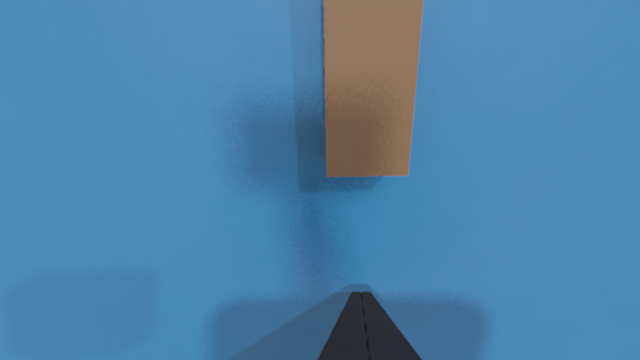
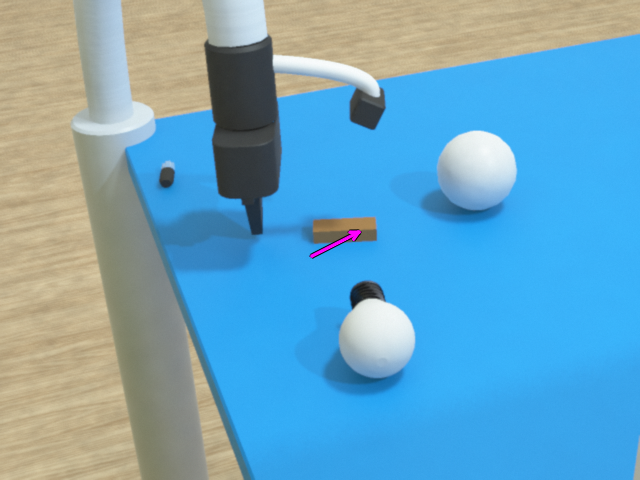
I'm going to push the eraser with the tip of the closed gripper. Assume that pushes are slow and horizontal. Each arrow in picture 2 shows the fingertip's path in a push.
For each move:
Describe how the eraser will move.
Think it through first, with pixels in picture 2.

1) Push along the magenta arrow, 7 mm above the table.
Center of mass: [344, 230]
Path: [311, 256] to [358, 232]
Looking along the push, its line passes 13 mm right of the center of mass.
Pushing on the right turns it counterclockwise.
Answer: It slides, and turns counterclockwise by about 15° (seen from above).
